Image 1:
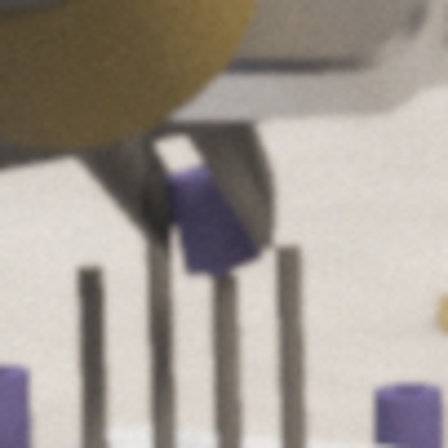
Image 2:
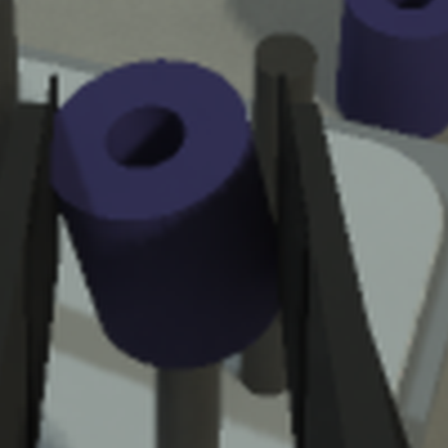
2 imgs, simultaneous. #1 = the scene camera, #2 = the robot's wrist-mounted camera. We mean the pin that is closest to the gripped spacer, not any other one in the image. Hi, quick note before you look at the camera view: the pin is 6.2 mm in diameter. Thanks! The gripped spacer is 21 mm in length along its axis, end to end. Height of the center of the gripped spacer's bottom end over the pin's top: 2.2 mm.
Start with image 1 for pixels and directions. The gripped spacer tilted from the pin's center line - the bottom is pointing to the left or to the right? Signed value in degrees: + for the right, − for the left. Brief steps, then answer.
Bottom at (224, 265)
20 mm back along its center line: (203, 172)
If it were straight, that would be at (221, 170)
The difference has a component of 18.1 px to the left
At about 4.77 px/mm, that's 18.1 / 4.77 = 3.8 mm
Its top leans asin(3.8 / 20) = 11° that way, so its bottom points to the right
So: 11
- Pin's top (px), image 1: (224, 276)
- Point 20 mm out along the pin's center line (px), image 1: (221, 180)
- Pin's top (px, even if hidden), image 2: (189, 304)
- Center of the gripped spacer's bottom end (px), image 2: (191, 290)
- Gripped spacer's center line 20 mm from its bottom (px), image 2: (147, 142)
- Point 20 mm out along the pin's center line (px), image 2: (192, 156)
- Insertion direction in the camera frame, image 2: [-0.01, 0.72, 0.69]
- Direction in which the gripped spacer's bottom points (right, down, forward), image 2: [0.18, 0.71, 0.69]
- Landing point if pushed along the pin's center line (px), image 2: (190, 305)
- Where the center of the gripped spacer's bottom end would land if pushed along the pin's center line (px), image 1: (224, 276)
